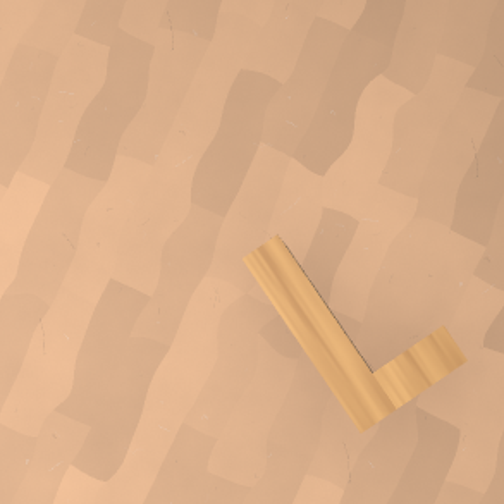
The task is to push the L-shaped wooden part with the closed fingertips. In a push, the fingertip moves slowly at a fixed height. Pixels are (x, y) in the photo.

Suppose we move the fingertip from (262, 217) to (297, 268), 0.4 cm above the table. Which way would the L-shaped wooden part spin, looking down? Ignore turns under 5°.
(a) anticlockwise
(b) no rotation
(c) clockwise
b
